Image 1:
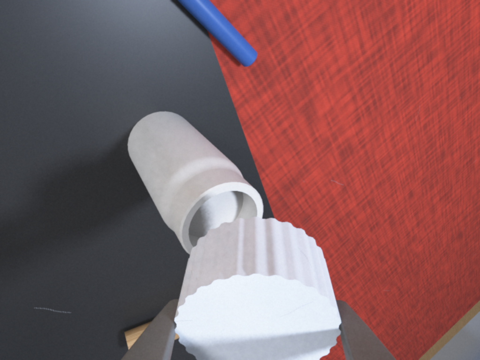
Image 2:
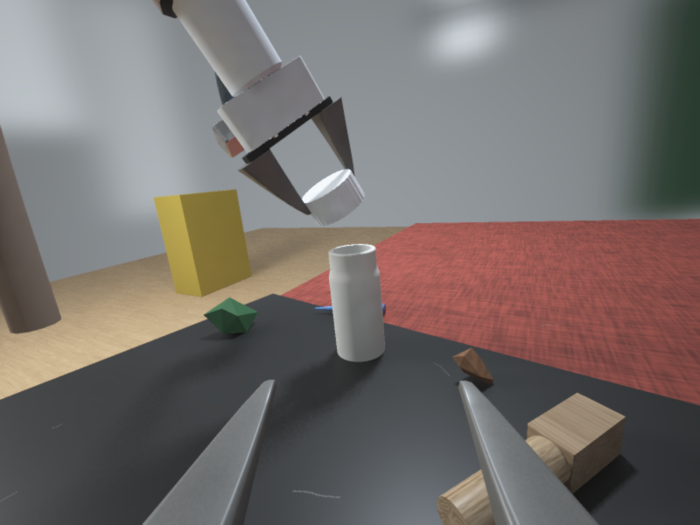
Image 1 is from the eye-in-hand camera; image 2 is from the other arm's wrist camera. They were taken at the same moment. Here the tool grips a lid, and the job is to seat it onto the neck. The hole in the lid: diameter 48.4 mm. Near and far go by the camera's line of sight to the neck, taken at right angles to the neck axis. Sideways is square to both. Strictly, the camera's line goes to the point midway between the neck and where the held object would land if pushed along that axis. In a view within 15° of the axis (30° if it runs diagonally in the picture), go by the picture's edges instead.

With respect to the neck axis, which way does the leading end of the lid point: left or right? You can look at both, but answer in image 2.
right

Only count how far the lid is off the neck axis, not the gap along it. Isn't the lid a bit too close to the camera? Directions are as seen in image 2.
No

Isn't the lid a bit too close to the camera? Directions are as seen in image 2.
No

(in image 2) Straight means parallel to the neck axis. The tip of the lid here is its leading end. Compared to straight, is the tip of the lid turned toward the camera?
No

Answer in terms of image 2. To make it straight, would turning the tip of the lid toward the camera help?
Yes

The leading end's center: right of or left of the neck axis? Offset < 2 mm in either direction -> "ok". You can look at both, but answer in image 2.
left

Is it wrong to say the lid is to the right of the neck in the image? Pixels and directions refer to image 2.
Yes
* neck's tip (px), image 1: (224, 224)
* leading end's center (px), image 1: (256, 271)
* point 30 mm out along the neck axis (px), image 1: (254, 262)
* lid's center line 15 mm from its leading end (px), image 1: (256, 303)
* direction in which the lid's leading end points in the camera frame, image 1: [0.03, -0.53, 0.85]
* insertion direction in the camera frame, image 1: [-0.47, -0.46, 0.76]
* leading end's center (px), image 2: (340, 208)
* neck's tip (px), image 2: (351, 249)
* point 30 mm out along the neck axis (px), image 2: (349, 218)
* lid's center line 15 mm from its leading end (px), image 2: (331, 195)
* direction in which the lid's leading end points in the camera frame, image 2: [0.51, 0.74, 0.45]
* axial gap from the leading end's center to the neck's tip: 3.99 cm
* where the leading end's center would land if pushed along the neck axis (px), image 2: (344, 249)
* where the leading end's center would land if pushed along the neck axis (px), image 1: (214, 216)
